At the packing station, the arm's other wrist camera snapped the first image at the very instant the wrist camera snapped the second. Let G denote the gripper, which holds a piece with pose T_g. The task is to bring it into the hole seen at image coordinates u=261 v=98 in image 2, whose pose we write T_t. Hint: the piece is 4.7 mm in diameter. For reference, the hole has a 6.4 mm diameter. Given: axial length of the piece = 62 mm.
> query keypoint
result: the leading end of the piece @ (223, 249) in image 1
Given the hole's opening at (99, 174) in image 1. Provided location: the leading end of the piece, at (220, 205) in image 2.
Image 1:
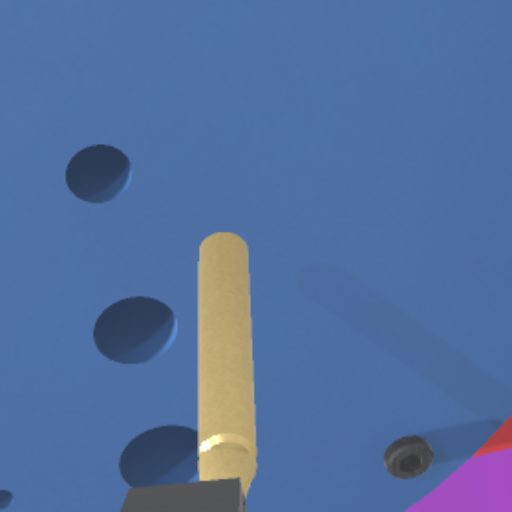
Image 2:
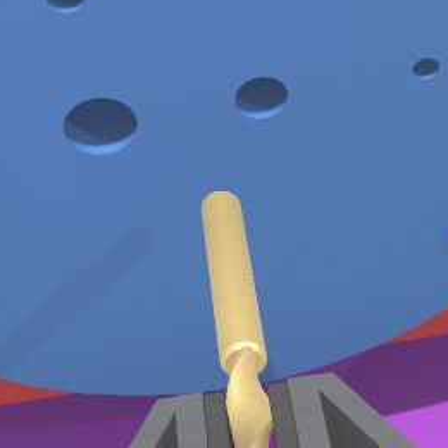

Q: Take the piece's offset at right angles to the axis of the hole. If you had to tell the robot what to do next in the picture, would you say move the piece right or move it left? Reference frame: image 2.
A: I'd say move it right.

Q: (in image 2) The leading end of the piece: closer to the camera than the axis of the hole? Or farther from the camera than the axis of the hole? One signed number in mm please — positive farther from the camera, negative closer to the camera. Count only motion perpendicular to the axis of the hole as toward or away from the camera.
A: 9.9

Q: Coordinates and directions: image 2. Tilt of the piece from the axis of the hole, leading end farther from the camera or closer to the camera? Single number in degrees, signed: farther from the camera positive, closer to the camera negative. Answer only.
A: 10
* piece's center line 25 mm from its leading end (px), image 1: (227, 432)
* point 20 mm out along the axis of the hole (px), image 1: (128, 299)
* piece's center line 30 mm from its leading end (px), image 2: (246, 377)
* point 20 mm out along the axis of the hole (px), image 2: (287, 218)
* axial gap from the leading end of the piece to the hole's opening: 6.4 mm
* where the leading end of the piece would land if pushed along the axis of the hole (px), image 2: (214, 168)
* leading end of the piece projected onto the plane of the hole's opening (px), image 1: (211, 212)

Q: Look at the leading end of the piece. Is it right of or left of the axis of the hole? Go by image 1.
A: right

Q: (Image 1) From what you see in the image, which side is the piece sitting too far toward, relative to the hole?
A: The right
